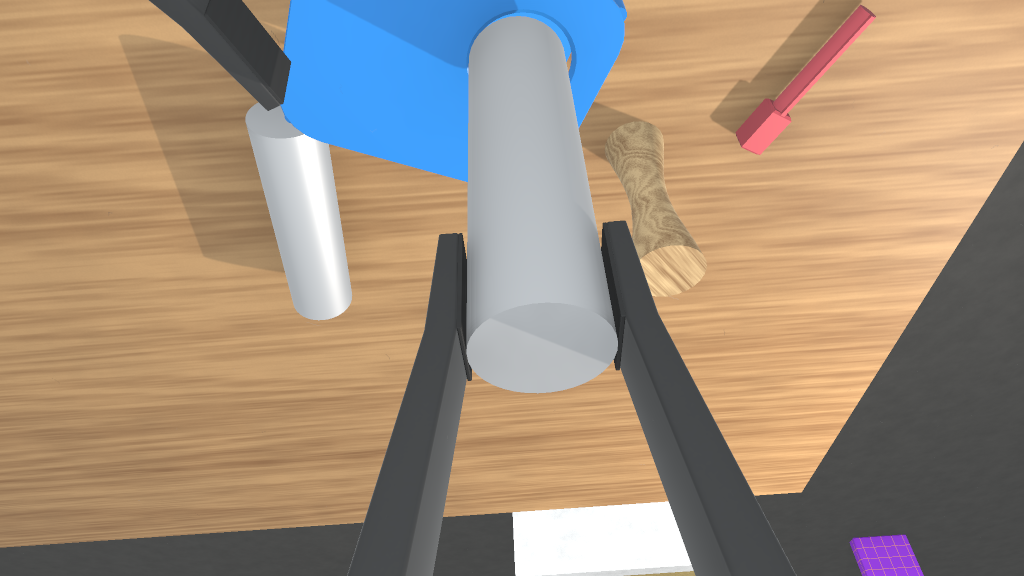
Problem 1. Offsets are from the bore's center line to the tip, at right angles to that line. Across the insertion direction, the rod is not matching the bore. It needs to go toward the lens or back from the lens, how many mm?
Back from the lens, 4.8 mm.
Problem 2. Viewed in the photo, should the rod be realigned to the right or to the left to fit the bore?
Right
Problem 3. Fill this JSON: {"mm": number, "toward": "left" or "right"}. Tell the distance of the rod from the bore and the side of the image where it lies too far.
{"mm": 1.4, "toward": "left"}
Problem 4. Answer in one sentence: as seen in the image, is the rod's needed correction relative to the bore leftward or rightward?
Its needed correction is rightward.
